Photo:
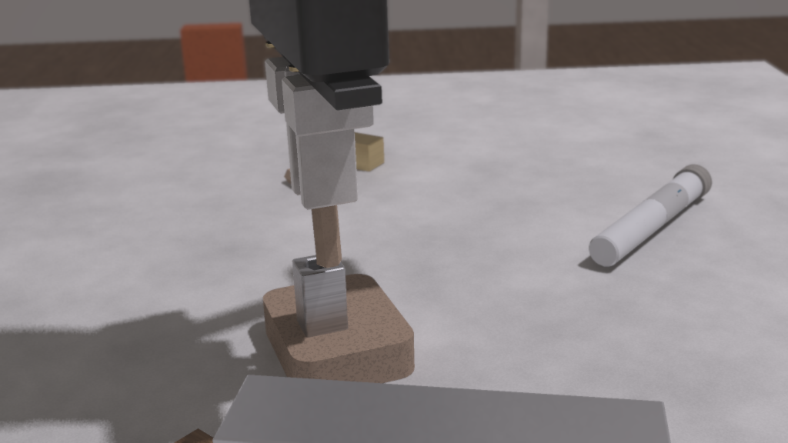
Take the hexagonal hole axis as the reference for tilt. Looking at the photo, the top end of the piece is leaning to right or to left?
left
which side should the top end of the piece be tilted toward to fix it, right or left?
right
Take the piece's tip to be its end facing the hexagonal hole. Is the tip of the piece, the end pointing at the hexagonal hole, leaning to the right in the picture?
Yes
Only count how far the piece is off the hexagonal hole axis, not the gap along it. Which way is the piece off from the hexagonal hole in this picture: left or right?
right
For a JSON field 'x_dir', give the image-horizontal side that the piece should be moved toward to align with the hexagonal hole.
left
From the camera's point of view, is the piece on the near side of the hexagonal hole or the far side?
The near side.
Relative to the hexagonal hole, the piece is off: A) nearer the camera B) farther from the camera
A
